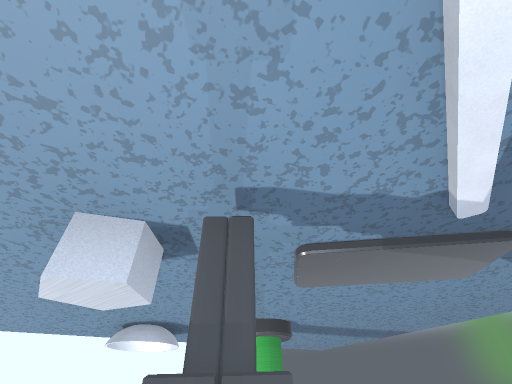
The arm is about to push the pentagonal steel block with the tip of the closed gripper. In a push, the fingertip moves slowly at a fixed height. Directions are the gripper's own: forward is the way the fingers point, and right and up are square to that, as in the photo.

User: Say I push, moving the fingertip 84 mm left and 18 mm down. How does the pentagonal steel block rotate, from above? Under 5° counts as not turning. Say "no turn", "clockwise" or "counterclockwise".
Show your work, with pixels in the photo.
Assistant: The push goes from [229, 226] to [79, 244].
In the photo, it goes mostly left.
The center of mass is at [106, 264].
The push's line passes above the center of mass.
Pushing left, above the center of mass, turns it counterclockwise.
Answer: counterclockwise
